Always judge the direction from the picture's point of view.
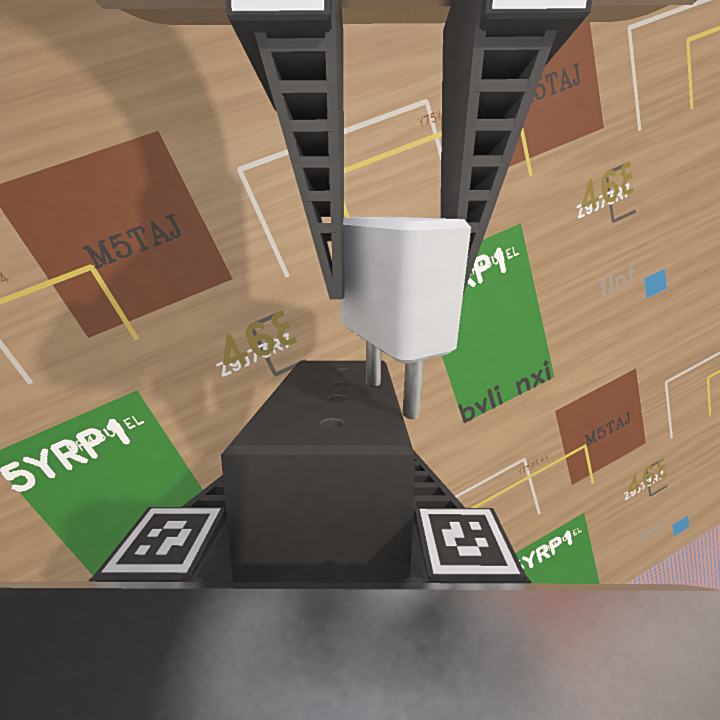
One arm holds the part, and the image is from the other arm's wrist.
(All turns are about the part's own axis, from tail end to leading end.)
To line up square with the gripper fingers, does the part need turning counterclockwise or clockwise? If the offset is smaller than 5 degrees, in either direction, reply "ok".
Clockwise
